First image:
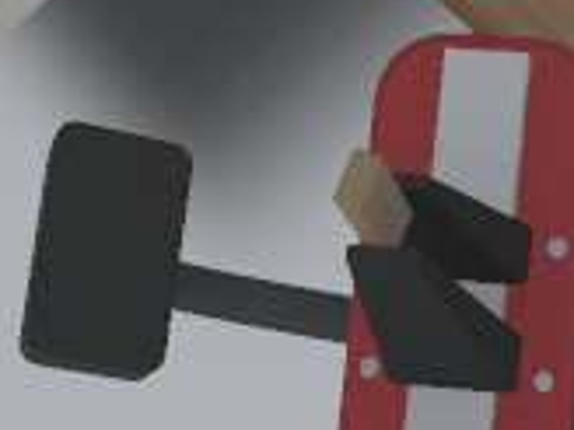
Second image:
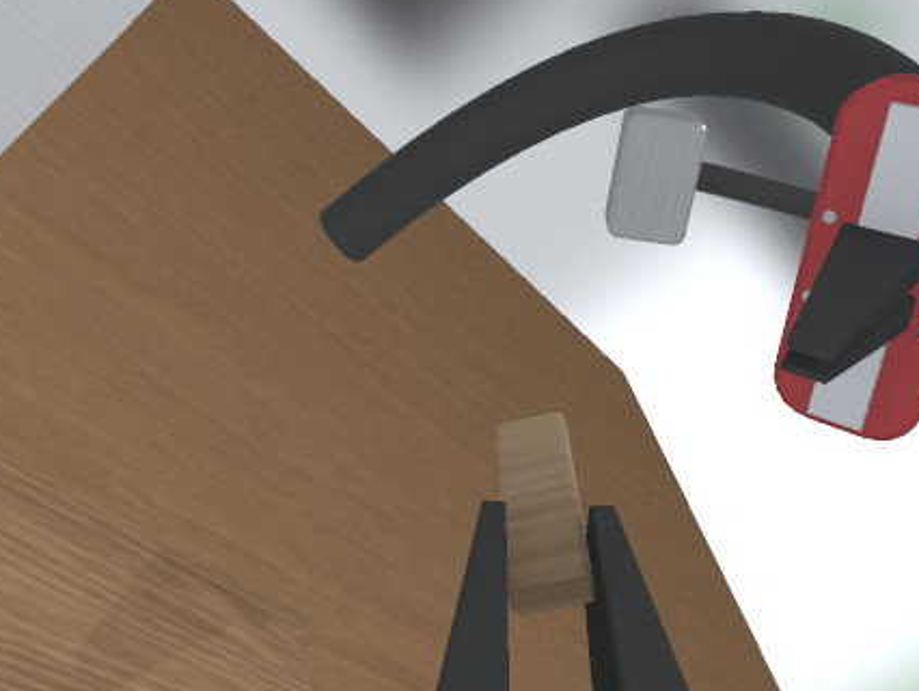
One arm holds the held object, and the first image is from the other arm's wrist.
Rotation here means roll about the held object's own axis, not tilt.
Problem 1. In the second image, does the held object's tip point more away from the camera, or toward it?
Away
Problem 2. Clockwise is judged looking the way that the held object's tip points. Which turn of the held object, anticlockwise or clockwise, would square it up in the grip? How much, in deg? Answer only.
Clockwise, 16 deg
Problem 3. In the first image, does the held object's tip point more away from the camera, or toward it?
Toward
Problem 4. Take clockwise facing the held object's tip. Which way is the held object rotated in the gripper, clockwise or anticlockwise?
Clockwise
